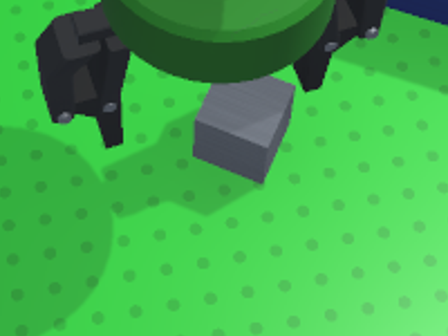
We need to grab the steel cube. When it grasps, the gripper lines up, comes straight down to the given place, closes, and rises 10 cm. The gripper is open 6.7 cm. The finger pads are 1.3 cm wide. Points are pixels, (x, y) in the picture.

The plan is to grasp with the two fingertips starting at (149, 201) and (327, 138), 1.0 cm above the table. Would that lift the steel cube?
No
